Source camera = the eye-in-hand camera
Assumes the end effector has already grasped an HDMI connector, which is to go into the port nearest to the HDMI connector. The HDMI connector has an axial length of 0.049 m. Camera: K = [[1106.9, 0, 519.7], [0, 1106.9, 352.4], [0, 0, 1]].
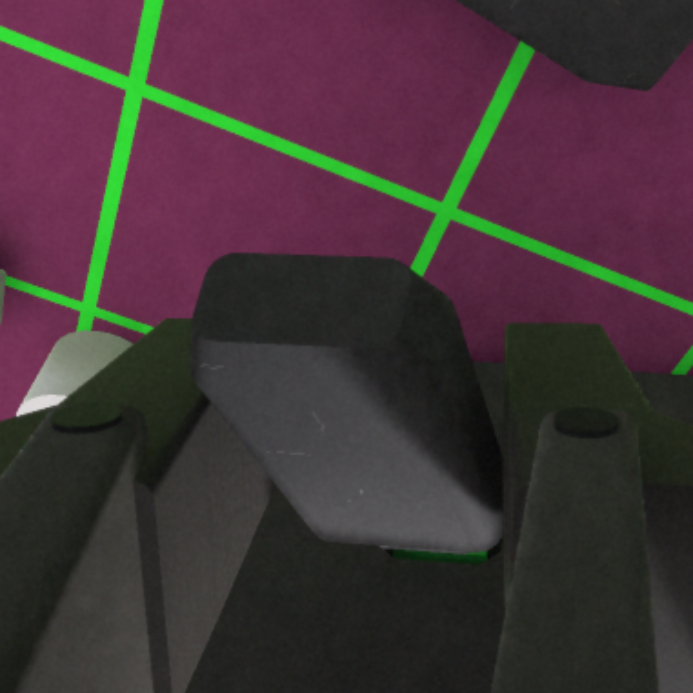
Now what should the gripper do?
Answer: Tilt the HDMI connector's tail end 9° right and 16° away from the camera, pivoting on its leading end. Turn it 3° counterclockwise, as seen from its tail end. Move the HDMI connector 1.4 mm right and 3.3 mm away from the camera. Then slide it straight in.
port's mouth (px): (439, 543)
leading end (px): (426, 532)
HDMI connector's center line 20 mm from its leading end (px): (387, 460)
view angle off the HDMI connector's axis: 23°
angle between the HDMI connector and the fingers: 49°
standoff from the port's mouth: 6.7 mm
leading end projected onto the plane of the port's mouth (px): (429, 567)
